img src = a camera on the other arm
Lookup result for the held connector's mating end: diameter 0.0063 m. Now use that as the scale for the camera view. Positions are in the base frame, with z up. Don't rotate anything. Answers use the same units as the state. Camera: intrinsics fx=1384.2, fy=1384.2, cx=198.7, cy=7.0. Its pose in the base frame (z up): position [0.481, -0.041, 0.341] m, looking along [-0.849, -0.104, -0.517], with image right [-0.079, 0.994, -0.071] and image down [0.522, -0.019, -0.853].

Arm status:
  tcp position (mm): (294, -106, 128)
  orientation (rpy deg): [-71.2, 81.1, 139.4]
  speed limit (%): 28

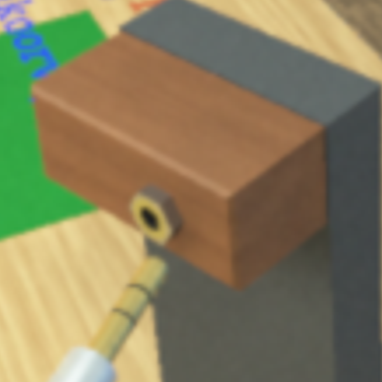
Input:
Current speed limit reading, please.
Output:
28%
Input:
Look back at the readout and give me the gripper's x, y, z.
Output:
(294, -106, 128)
